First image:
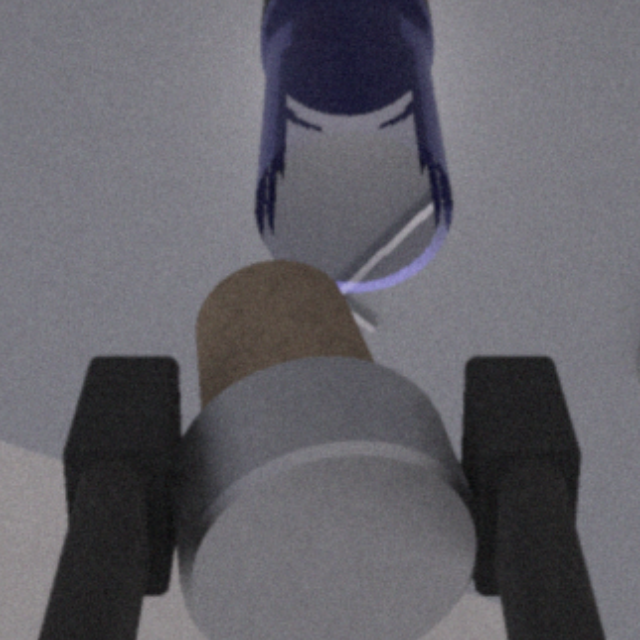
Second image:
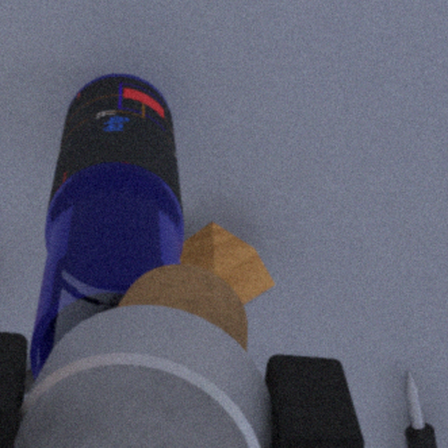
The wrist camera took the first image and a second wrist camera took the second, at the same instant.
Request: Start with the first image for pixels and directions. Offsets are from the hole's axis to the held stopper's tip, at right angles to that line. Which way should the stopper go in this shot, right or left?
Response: It should go right.
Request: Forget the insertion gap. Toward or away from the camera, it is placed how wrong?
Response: Too far away from the camera
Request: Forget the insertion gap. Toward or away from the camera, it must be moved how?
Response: Toward the camera
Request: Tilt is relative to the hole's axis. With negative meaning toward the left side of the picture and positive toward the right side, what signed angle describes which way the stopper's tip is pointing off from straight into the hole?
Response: -10°
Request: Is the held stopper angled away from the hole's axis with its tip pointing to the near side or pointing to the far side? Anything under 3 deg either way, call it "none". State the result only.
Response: none
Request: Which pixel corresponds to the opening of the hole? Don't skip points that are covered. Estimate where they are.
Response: [353, 209]
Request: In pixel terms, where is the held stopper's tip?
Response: [272, 325]
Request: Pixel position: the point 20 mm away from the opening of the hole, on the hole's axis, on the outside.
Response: [357, 290]
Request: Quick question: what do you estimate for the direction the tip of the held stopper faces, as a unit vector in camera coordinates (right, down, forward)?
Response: [-0.18, -0.43, 0.88]
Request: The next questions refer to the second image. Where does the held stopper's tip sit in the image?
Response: [183, 324]
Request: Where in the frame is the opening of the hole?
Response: [109, 356]
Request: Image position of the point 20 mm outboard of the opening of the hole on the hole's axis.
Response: [106, 418]
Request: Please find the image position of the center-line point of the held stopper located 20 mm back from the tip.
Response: [163, 382]
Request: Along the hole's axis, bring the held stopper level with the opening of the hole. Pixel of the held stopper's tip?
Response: [180, 297]
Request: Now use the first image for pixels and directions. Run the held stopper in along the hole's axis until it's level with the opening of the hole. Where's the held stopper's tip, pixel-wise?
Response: [275, 283]
